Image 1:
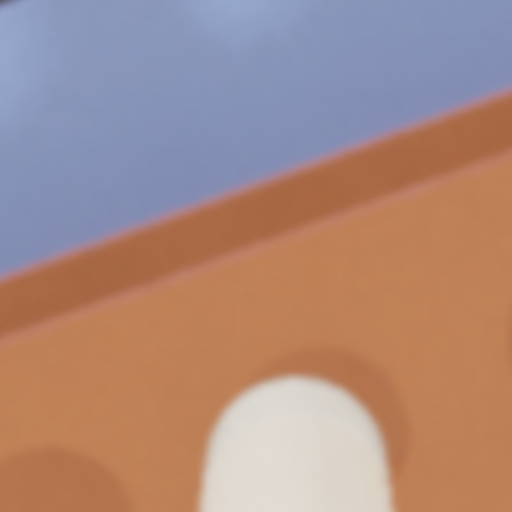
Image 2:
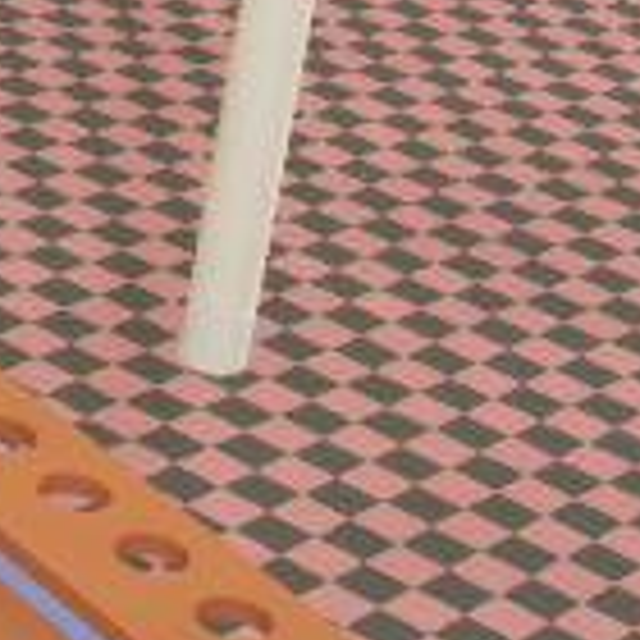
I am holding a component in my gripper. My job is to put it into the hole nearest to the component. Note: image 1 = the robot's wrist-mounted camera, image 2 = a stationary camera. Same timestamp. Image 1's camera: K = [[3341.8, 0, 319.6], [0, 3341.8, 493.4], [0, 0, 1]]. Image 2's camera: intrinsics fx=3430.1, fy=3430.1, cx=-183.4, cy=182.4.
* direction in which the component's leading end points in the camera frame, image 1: [-0.01, -0.21, 0.98]
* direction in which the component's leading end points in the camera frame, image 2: [-0.11, 0.90, 0.41]
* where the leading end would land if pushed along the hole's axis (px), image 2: (177,547)
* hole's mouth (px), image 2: (151,553)
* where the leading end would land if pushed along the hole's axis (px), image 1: (295,366)
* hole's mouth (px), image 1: (320,434)
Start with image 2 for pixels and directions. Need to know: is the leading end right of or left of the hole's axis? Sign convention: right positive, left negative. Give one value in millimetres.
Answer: 4
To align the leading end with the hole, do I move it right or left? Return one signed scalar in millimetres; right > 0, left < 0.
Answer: -4
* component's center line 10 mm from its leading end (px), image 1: (296,495)
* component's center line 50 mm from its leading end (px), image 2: (259,98)
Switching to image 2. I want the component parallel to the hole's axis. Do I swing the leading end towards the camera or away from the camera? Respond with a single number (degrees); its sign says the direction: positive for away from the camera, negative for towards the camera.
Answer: 0
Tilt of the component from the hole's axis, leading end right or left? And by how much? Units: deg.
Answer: 0°
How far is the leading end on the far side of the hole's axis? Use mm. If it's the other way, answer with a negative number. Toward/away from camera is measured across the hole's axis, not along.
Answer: 4
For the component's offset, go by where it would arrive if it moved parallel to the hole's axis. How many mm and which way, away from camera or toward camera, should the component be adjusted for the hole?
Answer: 4 mm toward the camera.
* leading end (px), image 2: (211,362)
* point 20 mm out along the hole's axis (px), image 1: (322,488)
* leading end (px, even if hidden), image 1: (296,463)
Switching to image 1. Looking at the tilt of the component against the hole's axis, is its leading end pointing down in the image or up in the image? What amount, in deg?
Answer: 0°
